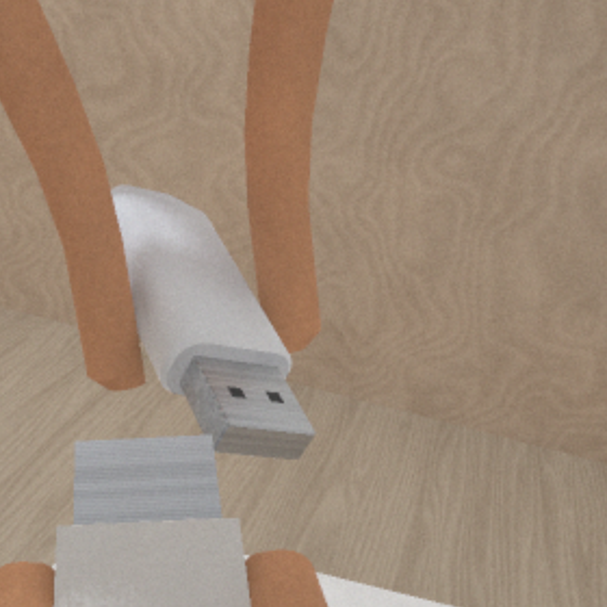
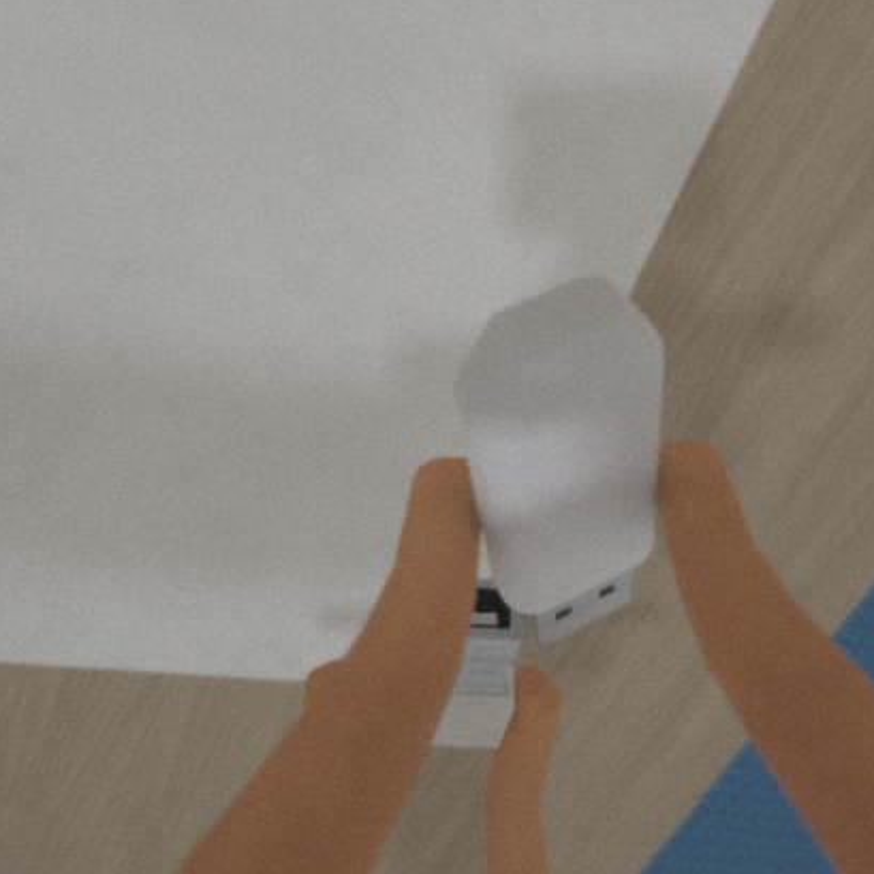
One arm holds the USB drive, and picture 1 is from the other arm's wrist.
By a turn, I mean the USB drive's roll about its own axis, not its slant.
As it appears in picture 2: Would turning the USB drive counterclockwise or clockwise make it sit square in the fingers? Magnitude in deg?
clockwise, 25°

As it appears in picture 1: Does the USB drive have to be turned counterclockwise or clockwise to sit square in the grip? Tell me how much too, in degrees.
counterclockwise, 25°

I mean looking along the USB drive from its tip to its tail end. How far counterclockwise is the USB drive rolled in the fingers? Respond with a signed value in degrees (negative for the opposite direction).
-25
